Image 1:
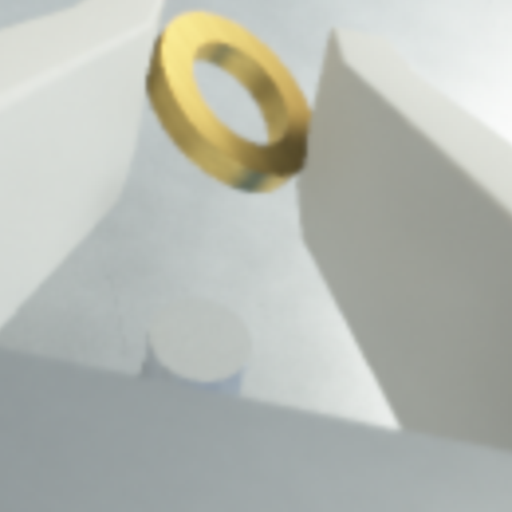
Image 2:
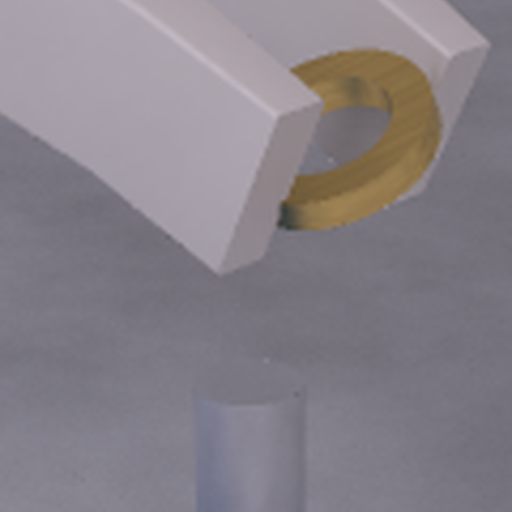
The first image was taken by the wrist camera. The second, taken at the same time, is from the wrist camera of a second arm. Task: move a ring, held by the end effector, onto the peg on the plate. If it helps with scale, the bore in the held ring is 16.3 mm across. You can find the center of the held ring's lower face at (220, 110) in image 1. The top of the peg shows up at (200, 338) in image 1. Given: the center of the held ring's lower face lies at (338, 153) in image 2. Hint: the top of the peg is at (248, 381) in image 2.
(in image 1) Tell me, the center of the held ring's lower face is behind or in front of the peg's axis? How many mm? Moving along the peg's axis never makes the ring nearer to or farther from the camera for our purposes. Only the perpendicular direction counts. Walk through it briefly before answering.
Image 1: leading end at (220, 110), peg at (200, 338)
Image 2: leading end at (338, 153), peg at (248, 381)
Let g be the gap along the axis, d the offset away from image 1's camera, and s the offset to the right in image 1
s ≈ -4.5 mm
In image 1 it looks 29.3 mm out along the axis: 0.64 g + 0.76 d + 0.01 s = 29.3
In image 2 it looks 27.0 mm out along the axis: 0.91 g - 0.29 d - 0.29 s = 27.0
Solving: g = 32.0 mm, d = 11.7 mm
Final answer: Behind, 11.7 mm
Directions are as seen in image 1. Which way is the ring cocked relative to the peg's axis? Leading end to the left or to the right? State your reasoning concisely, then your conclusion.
Leading end at (220, 110)
10 mm back along its center line: (267, 68)
If it were straight, that would be at (233, 52)
The difference has a component of 37.2 px to the right
At about 7.7 px/mm, that's 37.2 / 7.7 = 4.8 mm
Its top leans asin(4.8 / 10) = 29° that way, so its leading end points to the left
Final answer: Left
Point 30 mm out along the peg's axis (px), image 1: (237, 186)
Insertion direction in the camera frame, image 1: [-0.16, 0.80, 0.58]
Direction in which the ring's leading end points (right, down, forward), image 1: [-0.61, 0.60, 0.53]
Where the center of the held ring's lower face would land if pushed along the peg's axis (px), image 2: (337, 397)
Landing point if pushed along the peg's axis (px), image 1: (184, 271)
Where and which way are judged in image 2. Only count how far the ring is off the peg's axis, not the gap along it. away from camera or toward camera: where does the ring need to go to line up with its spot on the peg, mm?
away from camera, 4.8 mm
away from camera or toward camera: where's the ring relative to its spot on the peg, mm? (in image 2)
toward camera, 4.8 mm
